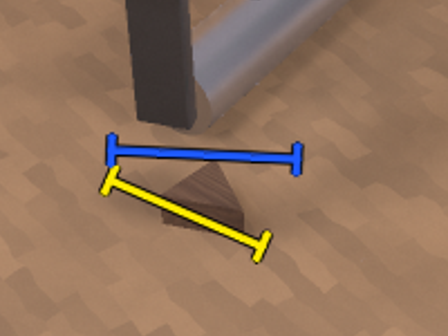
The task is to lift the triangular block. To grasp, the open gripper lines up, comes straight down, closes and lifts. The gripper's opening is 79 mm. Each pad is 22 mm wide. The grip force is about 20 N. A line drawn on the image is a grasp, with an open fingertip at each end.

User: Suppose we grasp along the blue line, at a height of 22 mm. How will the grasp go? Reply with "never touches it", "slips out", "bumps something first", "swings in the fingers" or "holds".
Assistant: never touches it
